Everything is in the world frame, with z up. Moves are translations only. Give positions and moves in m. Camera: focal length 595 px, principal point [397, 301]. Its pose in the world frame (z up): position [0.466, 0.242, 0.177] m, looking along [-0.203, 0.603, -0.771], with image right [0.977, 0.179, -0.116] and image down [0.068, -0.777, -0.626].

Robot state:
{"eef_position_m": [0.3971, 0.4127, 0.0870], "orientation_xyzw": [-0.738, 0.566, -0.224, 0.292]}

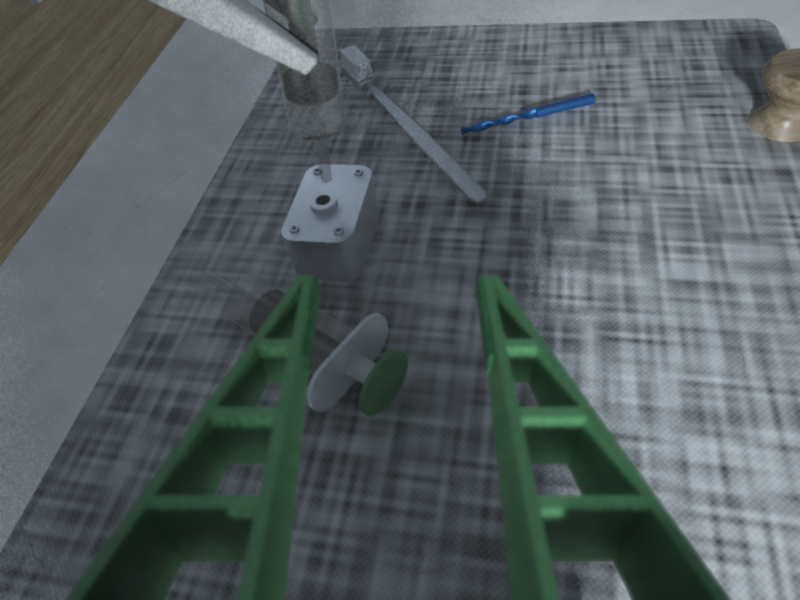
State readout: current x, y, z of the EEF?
[0.3971, 0.4127, 0.0870]
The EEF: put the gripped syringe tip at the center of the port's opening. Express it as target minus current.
[-0.0039, 0.0002, -0.0104]
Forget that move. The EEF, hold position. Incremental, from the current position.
[0.0000, 0.0000, 0.0000]
